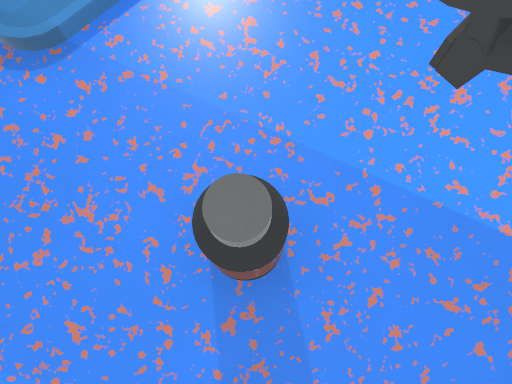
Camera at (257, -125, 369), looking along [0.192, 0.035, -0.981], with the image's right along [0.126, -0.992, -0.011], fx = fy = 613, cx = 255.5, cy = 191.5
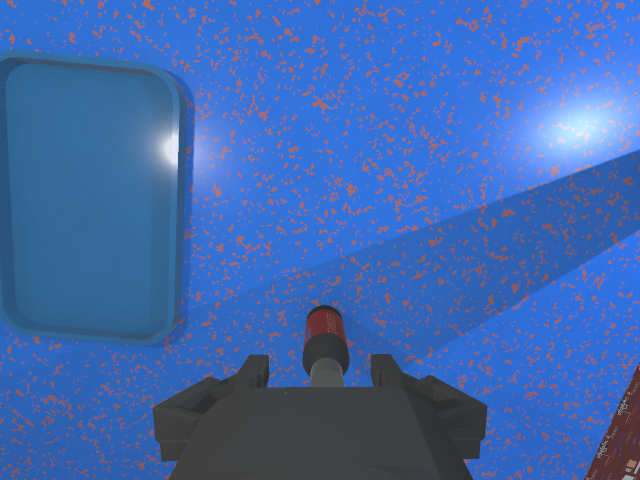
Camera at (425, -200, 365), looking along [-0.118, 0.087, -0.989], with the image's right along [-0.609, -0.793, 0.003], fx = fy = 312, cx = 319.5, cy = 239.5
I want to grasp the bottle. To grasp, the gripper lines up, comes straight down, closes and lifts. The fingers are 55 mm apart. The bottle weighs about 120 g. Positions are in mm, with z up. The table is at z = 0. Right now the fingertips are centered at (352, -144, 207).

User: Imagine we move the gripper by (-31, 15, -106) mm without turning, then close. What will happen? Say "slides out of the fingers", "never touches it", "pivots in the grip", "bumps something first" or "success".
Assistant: never touches it

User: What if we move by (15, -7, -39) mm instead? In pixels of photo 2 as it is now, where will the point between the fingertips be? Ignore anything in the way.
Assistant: (315, 309)

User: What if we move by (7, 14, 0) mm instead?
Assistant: (290, 369)
